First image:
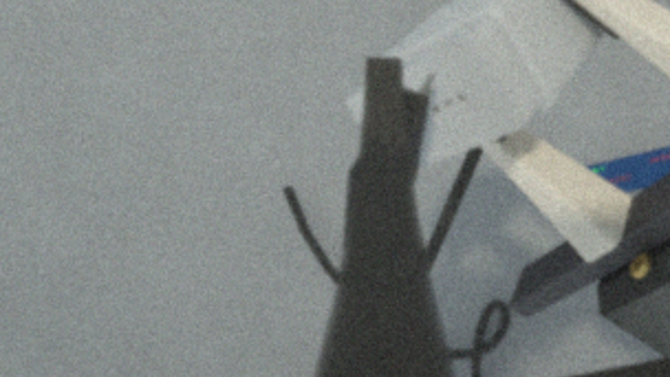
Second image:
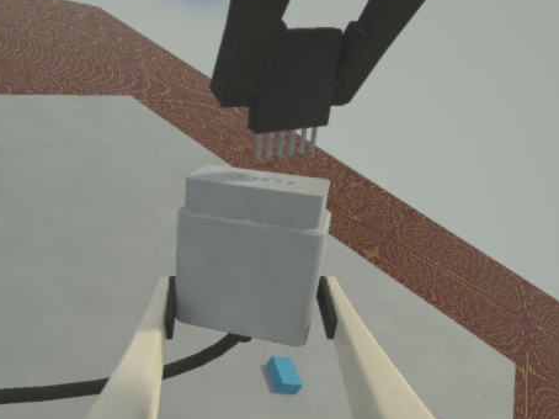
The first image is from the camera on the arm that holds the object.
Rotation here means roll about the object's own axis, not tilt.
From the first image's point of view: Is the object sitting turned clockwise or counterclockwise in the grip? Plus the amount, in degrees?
8° clockwise

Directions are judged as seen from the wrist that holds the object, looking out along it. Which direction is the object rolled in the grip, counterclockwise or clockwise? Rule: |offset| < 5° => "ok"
clockwise
